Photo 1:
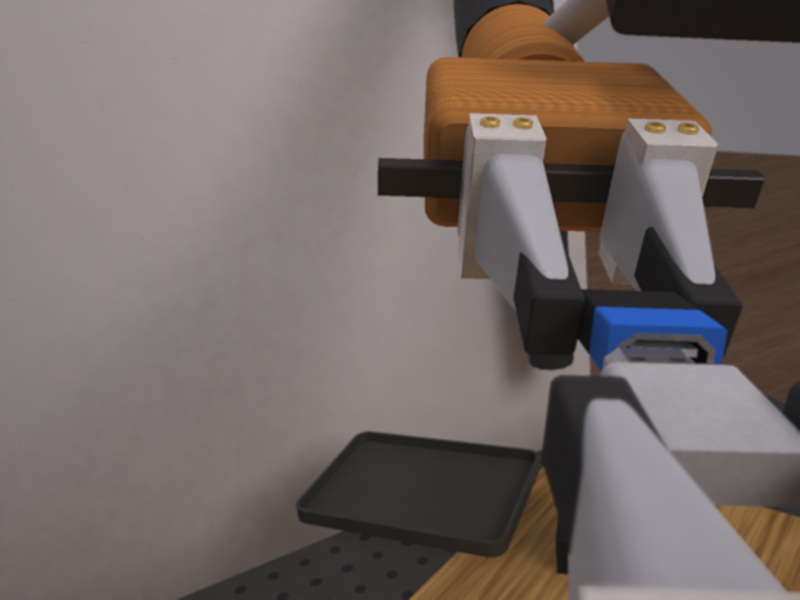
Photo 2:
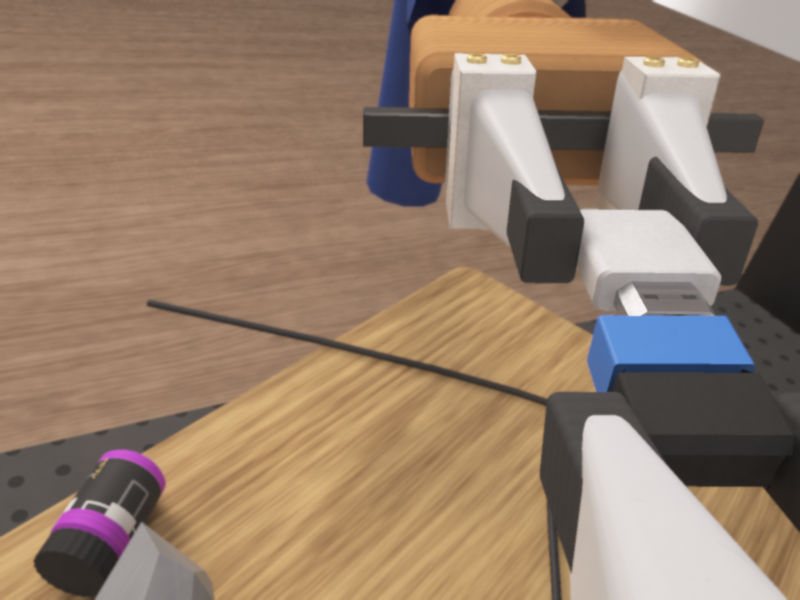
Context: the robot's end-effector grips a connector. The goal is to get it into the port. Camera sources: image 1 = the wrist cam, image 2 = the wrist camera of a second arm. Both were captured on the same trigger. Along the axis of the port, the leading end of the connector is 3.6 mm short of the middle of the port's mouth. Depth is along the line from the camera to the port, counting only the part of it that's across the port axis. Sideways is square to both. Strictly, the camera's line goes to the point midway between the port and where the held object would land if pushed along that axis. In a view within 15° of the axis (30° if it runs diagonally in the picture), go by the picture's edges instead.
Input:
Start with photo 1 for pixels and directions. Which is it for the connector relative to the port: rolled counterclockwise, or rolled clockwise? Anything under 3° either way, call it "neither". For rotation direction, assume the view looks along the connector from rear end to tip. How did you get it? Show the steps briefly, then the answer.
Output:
Across its tip, its midline runs from [603, 359] to [690, 361]
Matched to the port, that would run from [603, 358] to [690, 361]
So it's rolled about 0°
Answer: neither
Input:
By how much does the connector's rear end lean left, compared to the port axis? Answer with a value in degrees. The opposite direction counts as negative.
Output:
0
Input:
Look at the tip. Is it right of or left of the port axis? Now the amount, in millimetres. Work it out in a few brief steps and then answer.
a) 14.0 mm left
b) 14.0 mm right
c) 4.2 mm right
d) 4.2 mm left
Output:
Tip at [646, 360], port at [665, 353]
Gap along the axis ≈ 3.6 mm
Pushed straight in, it lands at [639, 352]
Its miss has a component of 25.5 px left
Scale that way ≈ 6.03 px/mm
Offset = 25.5 / 6.03 = 4.2 mm
Answer: d
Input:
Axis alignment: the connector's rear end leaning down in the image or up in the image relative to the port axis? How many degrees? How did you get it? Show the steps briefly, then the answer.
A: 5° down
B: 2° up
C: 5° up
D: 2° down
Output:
Tip at [646, 360]
30 mm back along its center line: [727, 470]
If it were straight, that would be at [731, 451]
The difference has a component of 19.8 px down in the image
At about 7.55 px/mm, that's 19.8 / 7.55 = 2.6 mm
Its rear end leans asin(2.6 / 30) = 5° that way, so its tip points up in the image
Answer: A
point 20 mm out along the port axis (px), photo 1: [717, 404]
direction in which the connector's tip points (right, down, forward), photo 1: [0.01, -0.36, 0.93]
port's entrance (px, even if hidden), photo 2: [655, 340]
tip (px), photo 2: [675, 324]
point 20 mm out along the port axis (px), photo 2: [621, 262]
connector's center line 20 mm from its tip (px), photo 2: [637, 258]
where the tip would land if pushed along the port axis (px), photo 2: [683, 340]
